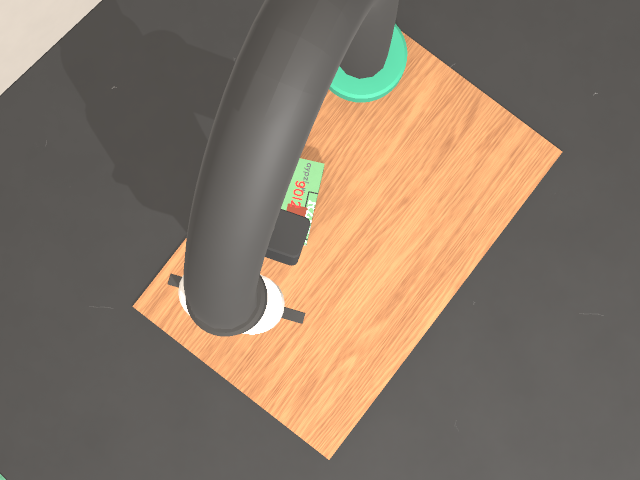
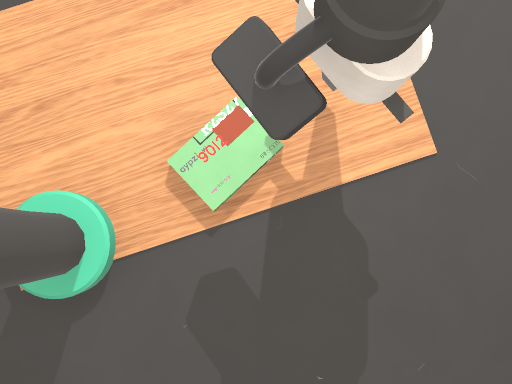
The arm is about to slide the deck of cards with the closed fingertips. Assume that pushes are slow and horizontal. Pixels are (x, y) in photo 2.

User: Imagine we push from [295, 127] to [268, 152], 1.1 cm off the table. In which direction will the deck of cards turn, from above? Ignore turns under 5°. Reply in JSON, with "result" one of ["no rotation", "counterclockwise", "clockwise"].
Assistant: {"result": "clockwise"}
